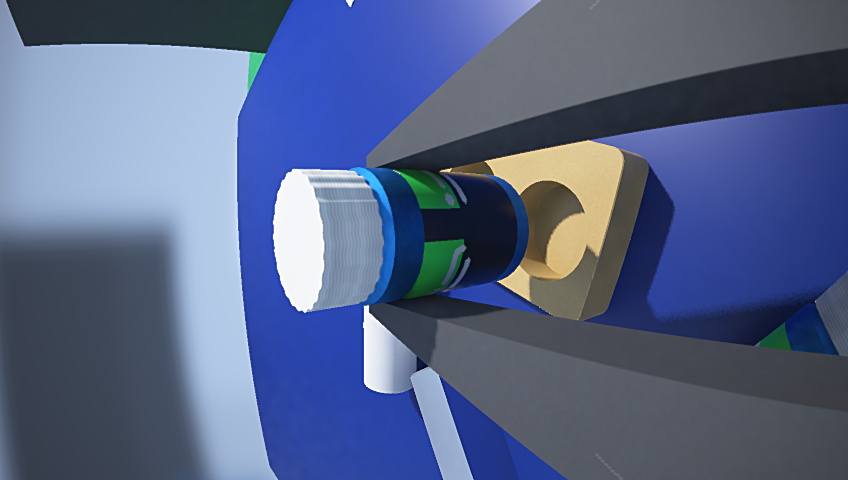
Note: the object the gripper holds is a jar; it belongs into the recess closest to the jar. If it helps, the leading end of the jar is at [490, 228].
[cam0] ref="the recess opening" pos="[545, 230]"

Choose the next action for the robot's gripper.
Tilt the jar's tail end 4 degrees away from the camera, pivoting on its leading end. Move the jar 1 mm down in the image and 3 mm toward the camera. Then slide it straight in.
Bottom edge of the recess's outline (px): [545, 281]
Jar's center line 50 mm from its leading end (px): [325, 238]
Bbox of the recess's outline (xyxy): [508, 180, 587, 281]
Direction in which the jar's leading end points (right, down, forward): [0.78, -0.06, 0.62]
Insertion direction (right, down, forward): [0.82, -0.03, 0.57]
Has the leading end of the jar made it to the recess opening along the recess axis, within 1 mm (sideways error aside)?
No
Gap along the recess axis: 22 mm
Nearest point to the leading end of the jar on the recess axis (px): [497, 232]
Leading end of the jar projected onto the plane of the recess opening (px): [538, 227]
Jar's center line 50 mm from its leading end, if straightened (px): [319, 232]
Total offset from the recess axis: 3 mm
